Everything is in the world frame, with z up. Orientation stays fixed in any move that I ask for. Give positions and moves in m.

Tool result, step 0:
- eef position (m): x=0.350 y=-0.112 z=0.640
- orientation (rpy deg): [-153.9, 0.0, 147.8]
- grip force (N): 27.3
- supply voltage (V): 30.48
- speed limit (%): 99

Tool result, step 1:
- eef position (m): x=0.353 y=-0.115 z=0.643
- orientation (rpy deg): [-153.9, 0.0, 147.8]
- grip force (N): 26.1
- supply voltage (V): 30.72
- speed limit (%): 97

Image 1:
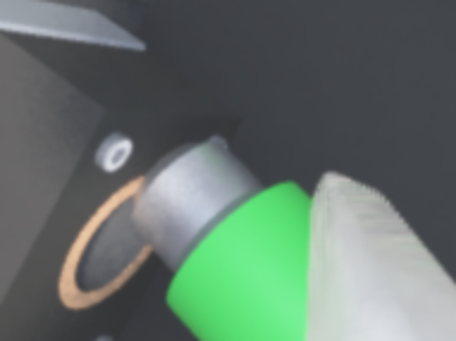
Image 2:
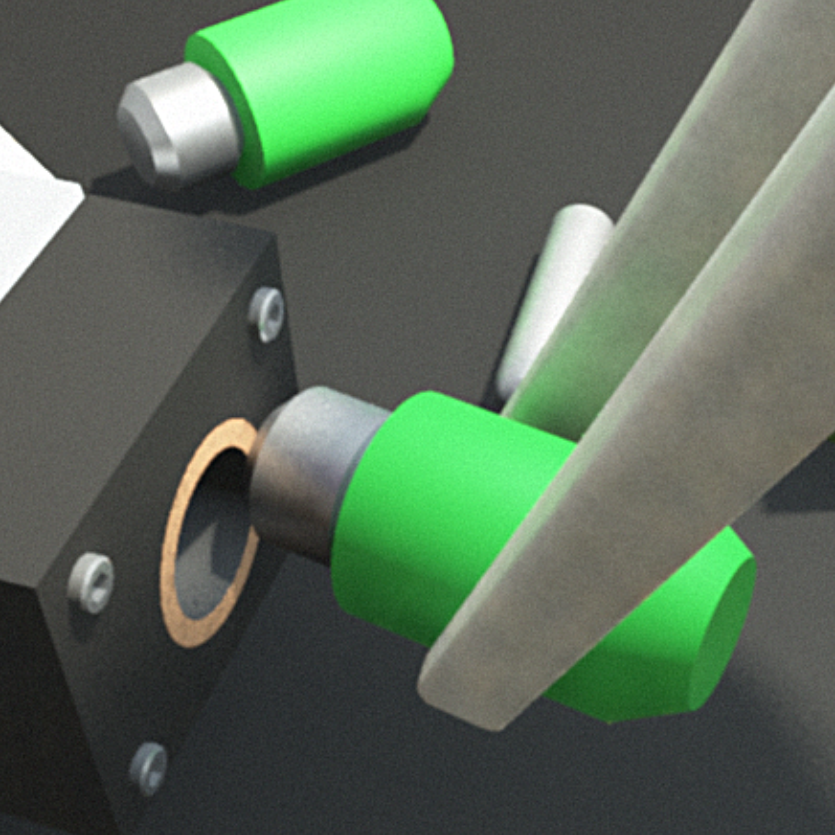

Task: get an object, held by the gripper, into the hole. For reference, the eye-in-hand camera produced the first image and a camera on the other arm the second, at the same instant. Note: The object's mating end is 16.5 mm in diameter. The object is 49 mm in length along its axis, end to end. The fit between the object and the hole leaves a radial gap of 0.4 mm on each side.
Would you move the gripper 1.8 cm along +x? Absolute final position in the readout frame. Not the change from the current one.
x=0.371 y=-0.115 z=0.643
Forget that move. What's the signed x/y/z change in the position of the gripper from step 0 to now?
x=0.003 y=-0.003 z=0.003
